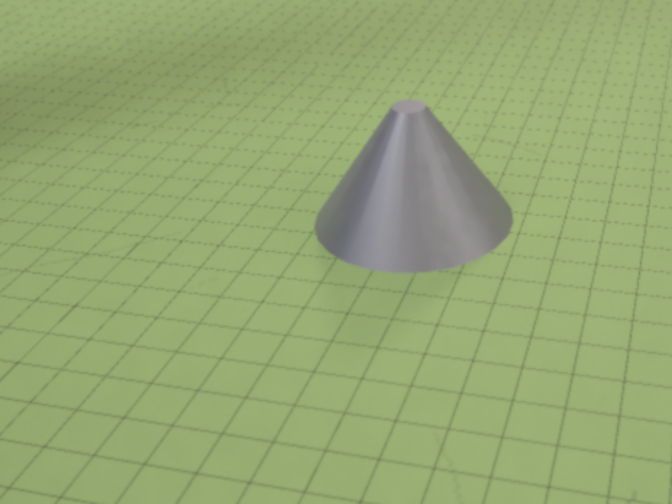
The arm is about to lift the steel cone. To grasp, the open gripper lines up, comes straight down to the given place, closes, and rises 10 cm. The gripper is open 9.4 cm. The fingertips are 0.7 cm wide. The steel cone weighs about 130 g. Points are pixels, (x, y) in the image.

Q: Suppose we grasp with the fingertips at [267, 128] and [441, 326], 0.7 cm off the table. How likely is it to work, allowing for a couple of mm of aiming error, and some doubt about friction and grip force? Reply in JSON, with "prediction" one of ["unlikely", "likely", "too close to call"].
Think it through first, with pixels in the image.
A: Way in: clear.
The fingers overlap it by 0.4 cm from their tips.
They meet a corner or a slope.
That's too steep for friction to hold.
Answer: {"prediction": "unlikely"}
